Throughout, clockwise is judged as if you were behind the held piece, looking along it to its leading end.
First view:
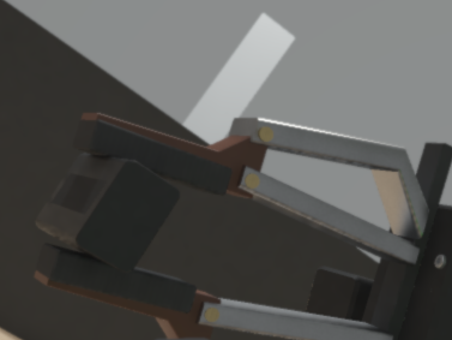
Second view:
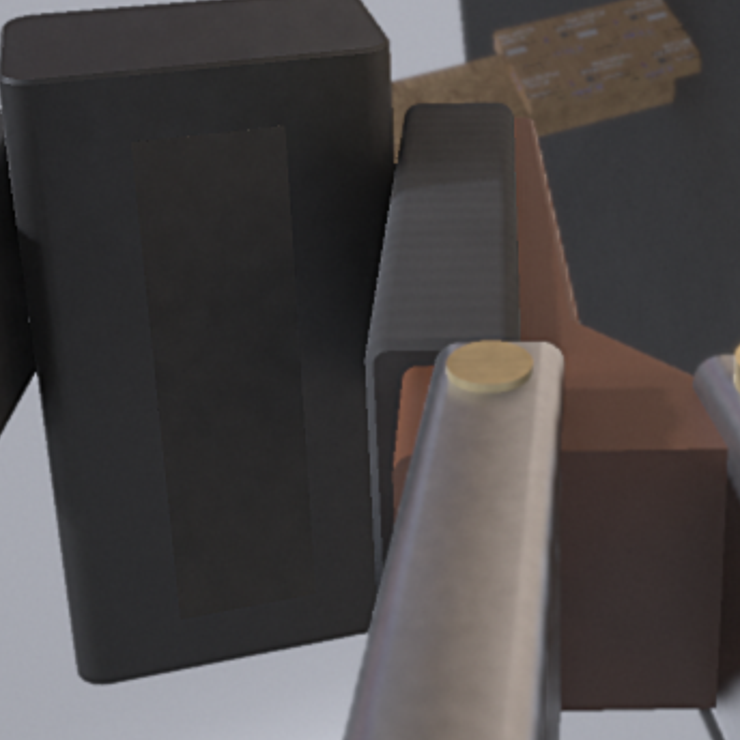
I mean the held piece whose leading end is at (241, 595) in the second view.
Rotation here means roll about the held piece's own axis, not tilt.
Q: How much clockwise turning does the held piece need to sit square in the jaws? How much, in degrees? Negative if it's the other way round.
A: +15
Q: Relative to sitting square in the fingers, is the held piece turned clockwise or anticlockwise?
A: anticlockwise
